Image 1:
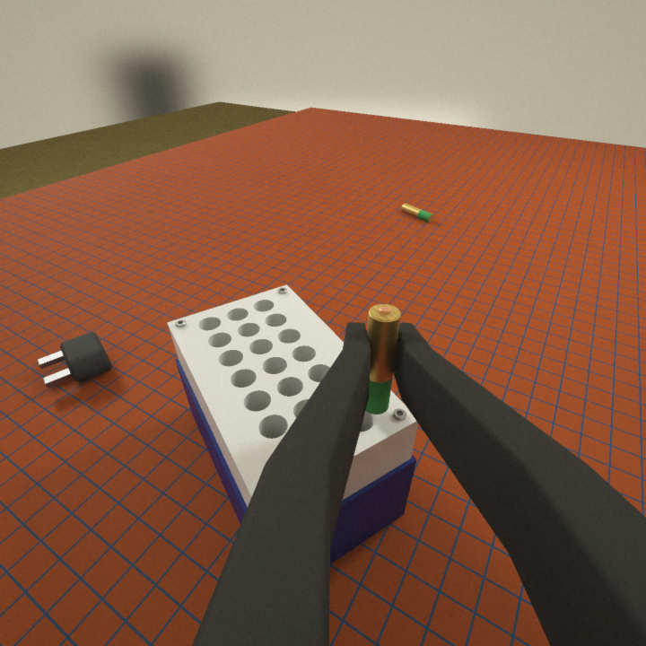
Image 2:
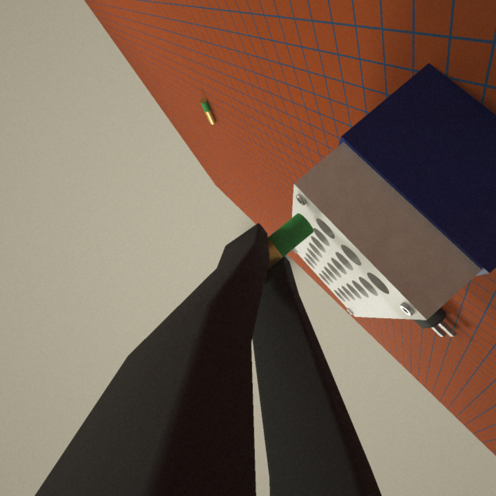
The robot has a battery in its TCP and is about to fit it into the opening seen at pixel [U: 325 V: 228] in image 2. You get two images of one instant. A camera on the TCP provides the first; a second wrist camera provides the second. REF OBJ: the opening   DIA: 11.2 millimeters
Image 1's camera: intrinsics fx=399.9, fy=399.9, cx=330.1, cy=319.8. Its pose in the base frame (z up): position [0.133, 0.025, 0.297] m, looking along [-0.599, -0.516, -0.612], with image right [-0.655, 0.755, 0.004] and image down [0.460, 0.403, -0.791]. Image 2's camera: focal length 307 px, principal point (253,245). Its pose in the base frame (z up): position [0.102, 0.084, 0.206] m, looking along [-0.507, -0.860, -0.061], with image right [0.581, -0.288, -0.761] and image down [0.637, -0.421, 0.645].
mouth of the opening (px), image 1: (359,419)
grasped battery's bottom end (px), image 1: (375,404)
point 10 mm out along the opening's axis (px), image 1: (360,402)
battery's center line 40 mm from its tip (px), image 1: (383,321)
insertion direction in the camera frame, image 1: [0.00, 0.79, 0.61]
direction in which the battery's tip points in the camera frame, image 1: [-0.01, 0.82, 0.58]
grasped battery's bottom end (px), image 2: (306,222)
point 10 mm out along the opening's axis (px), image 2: (307,244)
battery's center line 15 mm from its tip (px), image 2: (278,244)
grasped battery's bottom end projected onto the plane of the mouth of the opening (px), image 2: (313,216)
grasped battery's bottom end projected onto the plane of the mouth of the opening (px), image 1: (374,411)
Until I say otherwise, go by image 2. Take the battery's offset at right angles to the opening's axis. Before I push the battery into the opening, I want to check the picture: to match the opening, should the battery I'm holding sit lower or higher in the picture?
lower
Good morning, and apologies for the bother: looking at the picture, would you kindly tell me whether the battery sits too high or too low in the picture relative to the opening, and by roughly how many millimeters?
Too high, by 7.3 mm
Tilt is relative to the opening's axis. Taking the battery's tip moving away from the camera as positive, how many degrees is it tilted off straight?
-2°
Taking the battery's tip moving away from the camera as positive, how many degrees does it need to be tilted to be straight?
2°
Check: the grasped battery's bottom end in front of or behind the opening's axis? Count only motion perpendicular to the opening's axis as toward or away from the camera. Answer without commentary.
behind
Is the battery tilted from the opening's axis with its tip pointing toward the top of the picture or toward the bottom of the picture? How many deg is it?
down, 1°
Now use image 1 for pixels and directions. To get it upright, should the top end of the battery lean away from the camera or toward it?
toward
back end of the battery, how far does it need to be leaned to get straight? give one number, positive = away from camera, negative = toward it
-2°
